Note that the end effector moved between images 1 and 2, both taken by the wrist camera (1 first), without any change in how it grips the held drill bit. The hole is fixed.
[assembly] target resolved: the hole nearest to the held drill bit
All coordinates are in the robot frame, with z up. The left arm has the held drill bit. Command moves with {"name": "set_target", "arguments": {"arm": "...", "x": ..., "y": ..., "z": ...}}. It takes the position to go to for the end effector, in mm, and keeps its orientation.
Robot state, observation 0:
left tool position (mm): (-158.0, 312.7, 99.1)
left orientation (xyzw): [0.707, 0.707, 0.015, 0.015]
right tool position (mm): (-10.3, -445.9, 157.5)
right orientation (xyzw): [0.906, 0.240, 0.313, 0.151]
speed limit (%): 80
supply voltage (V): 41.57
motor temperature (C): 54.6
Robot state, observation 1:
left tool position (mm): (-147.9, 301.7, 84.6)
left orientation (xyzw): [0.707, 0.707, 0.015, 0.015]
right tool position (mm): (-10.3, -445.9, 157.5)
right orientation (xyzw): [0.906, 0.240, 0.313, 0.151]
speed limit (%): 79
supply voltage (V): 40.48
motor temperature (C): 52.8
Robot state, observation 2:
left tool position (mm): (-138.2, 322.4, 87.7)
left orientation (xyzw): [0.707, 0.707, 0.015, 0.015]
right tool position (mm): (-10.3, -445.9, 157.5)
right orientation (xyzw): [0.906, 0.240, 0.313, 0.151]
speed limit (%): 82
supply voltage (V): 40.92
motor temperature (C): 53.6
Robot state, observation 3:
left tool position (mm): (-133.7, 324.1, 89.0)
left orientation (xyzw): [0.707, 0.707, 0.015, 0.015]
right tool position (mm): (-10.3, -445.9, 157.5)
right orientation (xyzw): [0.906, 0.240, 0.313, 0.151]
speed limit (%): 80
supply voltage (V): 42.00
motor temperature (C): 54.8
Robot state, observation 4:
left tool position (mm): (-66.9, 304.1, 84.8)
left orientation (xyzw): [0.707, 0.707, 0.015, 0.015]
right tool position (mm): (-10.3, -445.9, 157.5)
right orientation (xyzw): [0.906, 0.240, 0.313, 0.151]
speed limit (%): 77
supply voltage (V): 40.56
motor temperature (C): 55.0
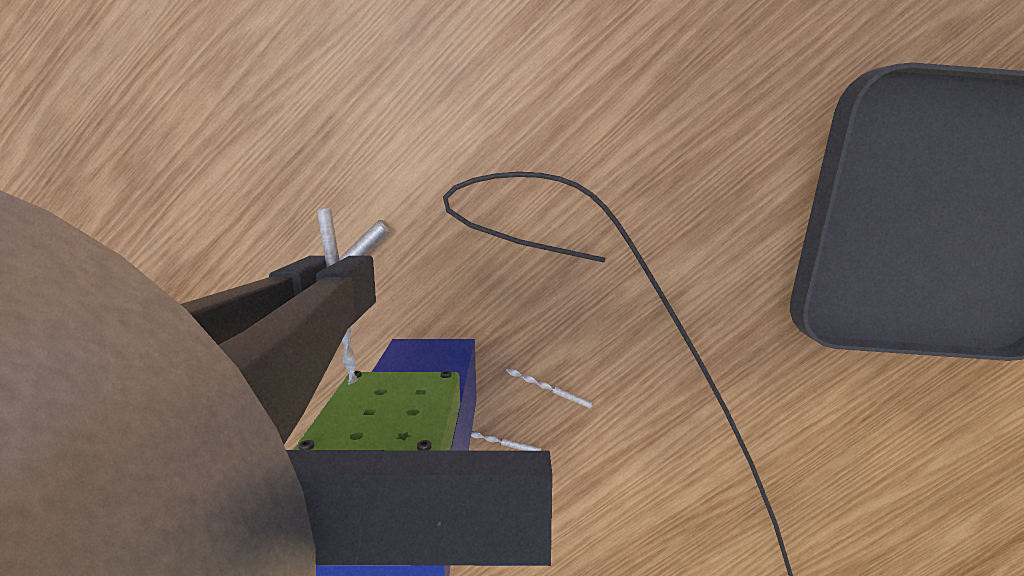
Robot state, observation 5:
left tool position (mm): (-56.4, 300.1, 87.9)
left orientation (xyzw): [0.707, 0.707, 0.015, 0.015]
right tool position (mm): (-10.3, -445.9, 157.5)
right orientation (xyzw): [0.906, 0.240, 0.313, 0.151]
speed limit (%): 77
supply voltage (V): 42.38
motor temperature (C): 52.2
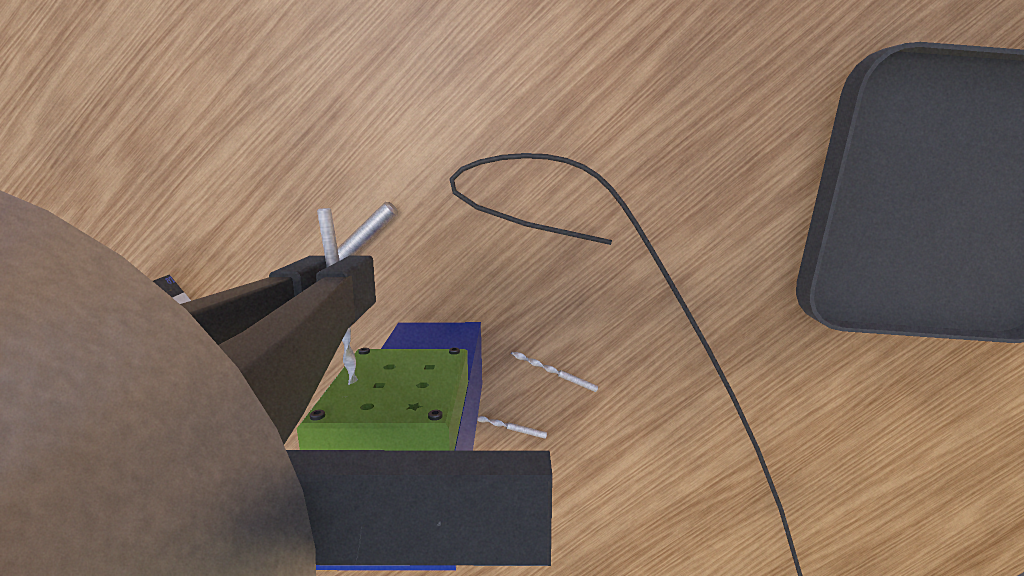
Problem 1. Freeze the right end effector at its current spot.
{"name": "set_target", "arguments": {"arm": "right", "x": -10.3, "y": -445.9, "z": 157.5}}
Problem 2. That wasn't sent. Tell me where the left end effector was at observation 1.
(-147.9, 301.7, 84.6)
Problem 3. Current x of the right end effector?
-10.3 mm
